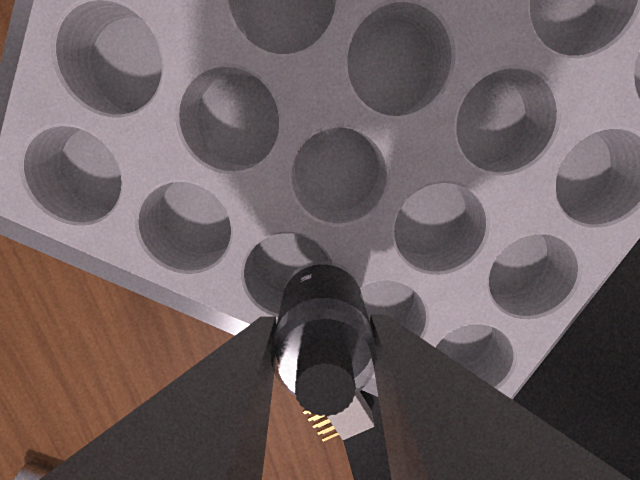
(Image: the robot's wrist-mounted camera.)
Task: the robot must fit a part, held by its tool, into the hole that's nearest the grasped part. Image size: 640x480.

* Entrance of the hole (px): (287, 276)
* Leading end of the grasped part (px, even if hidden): (322, 295)
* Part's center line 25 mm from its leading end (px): (323, 326)
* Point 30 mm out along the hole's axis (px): (280, 314)
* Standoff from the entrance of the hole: 2.6 mm
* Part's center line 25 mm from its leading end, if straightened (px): (322, 328)
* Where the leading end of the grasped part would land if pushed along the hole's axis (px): (322, 292)

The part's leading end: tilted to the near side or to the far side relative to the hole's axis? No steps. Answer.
Far side

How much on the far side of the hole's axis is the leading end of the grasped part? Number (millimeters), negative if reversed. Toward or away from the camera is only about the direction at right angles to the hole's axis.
5.3

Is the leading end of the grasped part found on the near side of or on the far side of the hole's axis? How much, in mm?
Far side, 5.3 mm

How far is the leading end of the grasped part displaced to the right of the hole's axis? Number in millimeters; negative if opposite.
13.7
